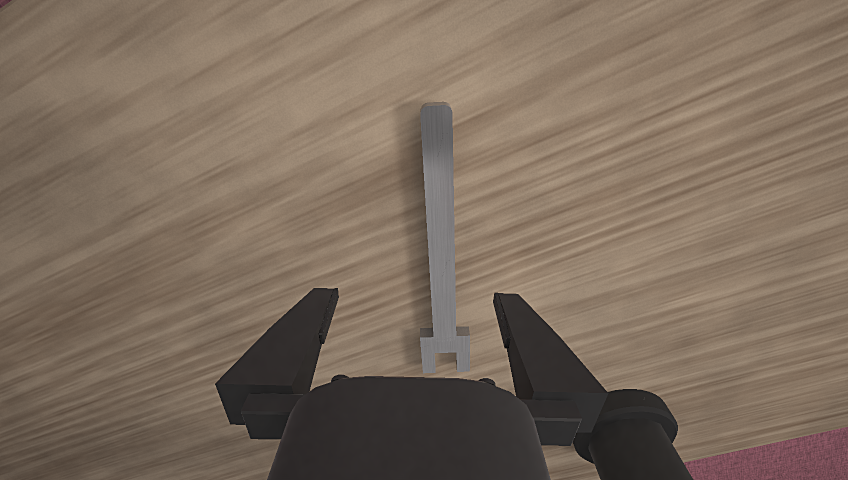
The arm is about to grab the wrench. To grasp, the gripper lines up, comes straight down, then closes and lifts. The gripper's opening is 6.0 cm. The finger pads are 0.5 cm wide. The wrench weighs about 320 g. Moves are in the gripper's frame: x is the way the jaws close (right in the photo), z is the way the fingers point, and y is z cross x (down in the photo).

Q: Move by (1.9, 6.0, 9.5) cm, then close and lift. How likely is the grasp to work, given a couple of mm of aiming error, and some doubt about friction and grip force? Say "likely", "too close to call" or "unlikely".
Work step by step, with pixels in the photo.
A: Open fingertips: (401, 276) and (487, 278)
Their height above the table: 0.6 cm
Way in: clear.
The fingers overlap it by 0.4 cm from their tips.
Width at the pads: 1.6 cm
Once gripped, the pads press on it about 5° from head-on.
Weight: about 320 g
Center of mass: (442, 274), 0.2 cm horizontally from the middle of where it's gripped
The pads can hold that.
Answer: likely
